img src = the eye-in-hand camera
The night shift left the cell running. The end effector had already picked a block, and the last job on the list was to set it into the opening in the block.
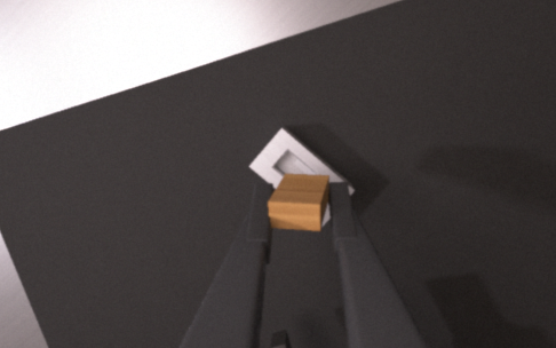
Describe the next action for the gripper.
Swing the block's back end 10° to the right and 11° toward the top of the picture, pivoting on its leading end. Twist it 41° clockwise, as seen from its back end. Move the block 6.4 mm to the left and 1.3 mm toward the bottom of the picture. Then push it straight in.
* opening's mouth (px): (295, 171)
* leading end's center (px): (307, 185)
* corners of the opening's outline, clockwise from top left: (287, 150), (316, 174), (302, 191), (273, 167)
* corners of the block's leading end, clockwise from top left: (285, 173), (329, 175), (329, 198), (286, 195)
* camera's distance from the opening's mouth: 21.2 cm
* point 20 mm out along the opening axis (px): (293, 178)
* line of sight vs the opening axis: 11°
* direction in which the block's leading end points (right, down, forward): [0.17, -0.30, 0.94]
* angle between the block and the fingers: 17°
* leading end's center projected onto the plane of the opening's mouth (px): (307, 168)
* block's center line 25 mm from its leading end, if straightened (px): (307, 200)
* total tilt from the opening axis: 15°
